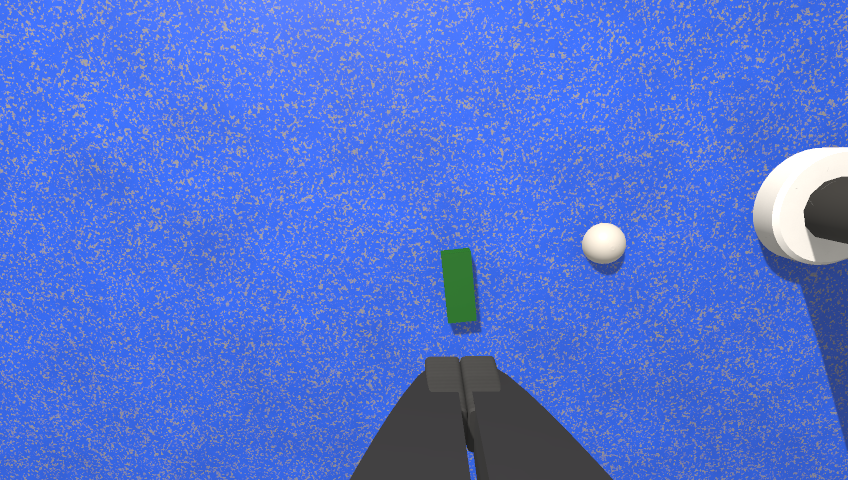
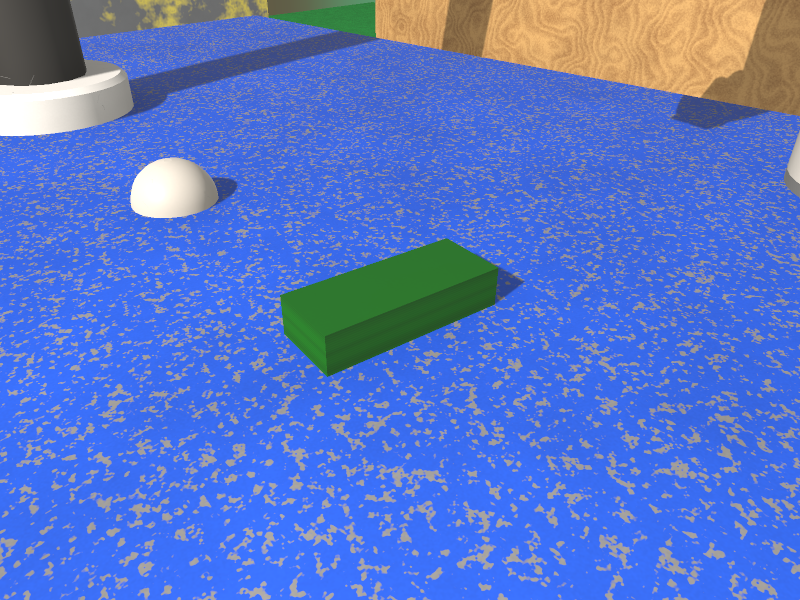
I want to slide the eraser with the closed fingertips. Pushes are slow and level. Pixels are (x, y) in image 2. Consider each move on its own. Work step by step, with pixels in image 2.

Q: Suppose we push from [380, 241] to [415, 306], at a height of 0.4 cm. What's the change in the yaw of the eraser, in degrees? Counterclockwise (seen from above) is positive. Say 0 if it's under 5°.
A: Center of mass: [393, 300]
Looking along the push, its line passes 0.6 cm left of the center of mass.
Pushing on the left turns it clockwise.
Answer: -40

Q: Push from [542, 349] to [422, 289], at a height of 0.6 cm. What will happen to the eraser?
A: Center of mass: [393, 300]
Looking along the push, its line passes 1.1 cm right of the center of mass.
Pushing on the right turns it counterclockwise.
Answer: It slides, and turns counterclockwise by about 35° (seen from above).

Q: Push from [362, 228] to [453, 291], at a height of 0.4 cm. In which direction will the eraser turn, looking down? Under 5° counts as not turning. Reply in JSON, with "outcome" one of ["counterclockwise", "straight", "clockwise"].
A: Center of mass: [393, 300]
Looking along the push, its line passes 2.0 cm left of the center of mass.
Pushing on the left turns it clockwise.
Answer: {"outcome": "clockwise"}

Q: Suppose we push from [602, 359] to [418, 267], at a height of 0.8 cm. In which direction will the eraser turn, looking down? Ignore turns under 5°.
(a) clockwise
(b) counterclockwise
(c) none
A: Center of mass: [393, 300]
Looking along the push, its line passes 1.7 cm right of the center of mass.
Pushing on the right turns it counterclockwise.
Answer: b

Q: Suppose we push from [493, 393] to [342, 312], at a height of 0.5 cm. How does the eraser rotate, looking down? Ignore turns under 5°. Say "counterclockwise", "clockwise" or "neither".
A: Center of mass: [393, 300]
Looking along the push, its line passes 1.3 cm left of the center of mass.
Pushing on the left turns it clockwise.
Answer: clockwise

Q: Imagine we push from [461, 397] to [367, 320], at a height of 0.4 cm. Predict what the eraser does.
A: Center of mass: [393, 300]
Looking along the push, its line passes 1.0 cm left of the center of mass.
Pushing on the left turns it clockwise.
Answer: It slides, and turns clockwise by about 30° (seen from above).
